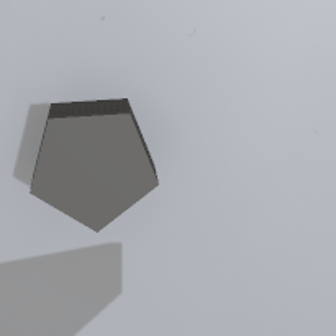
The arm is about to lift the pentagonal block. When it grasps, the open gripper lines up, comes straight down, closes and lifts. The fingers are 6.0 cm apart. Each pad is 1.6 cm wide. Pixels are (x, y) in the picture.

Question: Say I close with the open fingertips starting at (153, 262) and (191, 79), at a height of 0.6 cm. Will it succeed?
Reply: No
